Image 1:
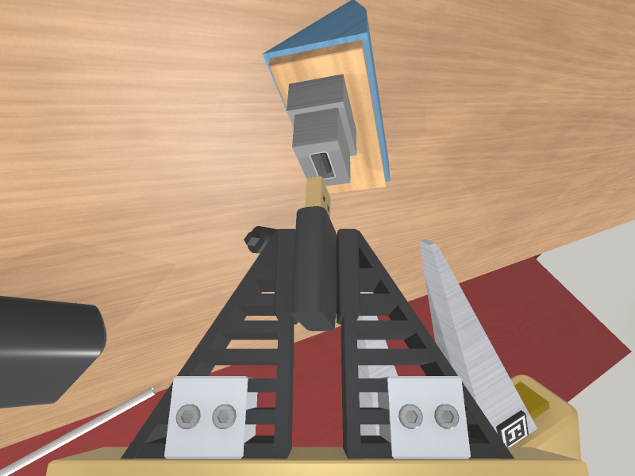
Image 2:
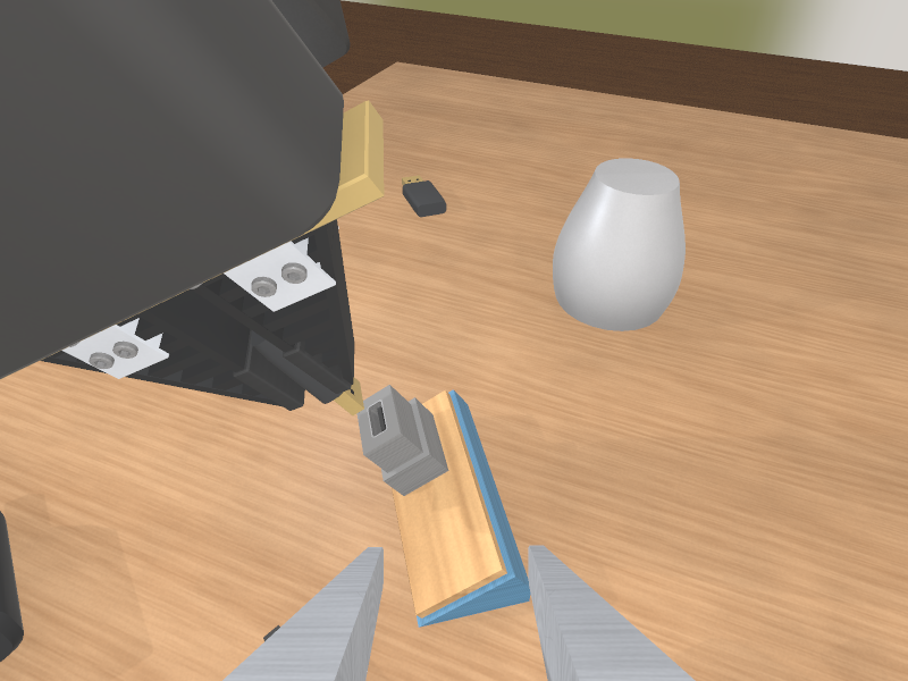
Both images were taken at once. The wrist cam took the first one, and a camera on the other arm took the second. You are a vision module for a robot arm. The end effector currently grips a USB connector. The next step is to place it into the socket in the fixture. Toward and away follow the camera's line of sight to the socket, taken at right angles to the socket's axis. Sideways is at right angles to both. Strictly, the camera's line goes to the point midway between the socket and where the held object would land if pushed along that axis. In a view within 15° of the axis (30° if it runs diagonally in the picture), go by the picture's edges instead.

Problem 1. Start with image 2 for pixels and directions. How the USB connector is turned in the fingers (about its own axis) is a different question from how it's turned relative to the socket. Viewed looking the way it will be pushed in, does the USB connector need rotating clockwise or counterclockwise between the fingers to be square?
clockwise
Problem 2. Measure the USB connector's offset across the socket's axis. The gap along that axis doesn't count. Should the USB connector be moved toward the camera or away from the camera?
toward the camera
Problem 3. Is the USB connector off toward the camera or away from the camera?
away from the camera
